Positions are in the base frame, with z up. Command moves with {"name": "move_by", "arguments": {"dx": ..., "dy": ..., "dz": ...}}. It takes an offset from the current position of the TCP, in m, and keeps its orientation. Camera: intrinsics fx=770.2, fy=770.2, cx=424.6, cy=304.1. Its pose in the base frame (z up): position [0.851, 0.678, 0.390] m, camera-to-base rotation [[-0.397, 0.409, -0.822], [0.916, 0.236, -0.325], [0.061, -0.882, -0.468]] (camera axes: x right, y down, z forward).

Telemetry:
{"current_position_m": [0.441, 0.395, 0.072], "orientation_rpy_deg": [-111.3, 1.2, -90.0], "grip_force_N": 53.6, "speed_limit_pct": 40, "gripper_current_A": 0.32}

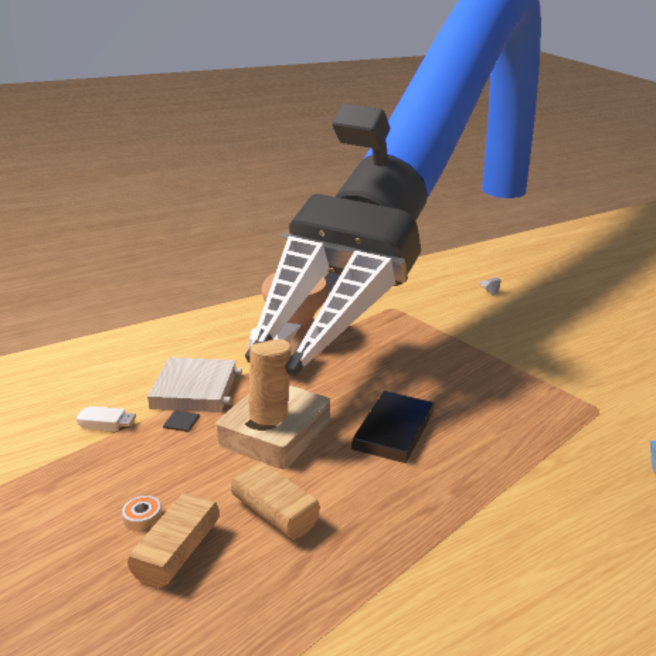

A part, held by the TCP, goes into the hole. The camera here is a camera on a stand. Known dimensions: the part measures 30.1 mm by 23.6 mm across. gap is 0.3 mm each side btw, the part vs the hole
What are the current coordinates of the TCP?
[0.441, 0.395, 0.072]
